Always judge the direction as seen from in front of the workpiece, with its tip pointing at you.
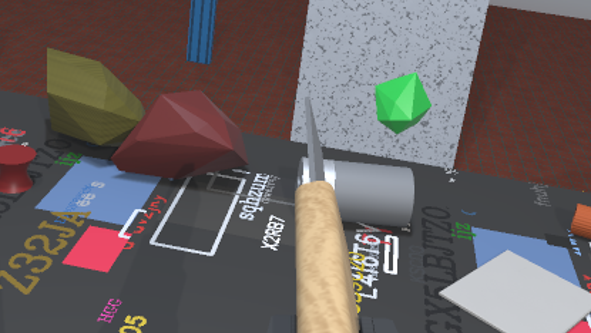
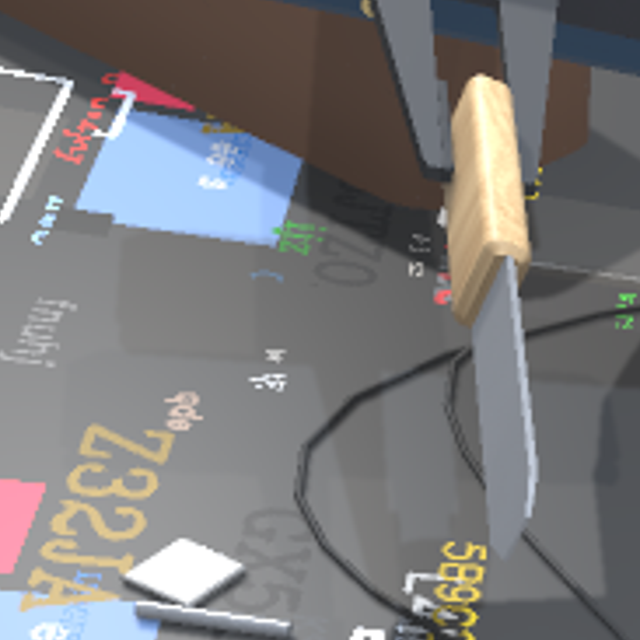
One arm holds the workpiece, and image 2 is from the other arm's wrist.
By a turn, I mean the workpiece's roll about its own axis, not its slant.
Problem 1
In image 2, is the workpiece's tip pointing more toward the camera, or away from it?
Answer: Toward

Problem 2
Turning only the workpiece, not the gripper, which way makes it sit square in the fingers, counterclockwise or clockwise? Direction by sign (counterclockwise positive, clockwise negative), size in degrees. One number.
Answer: 14
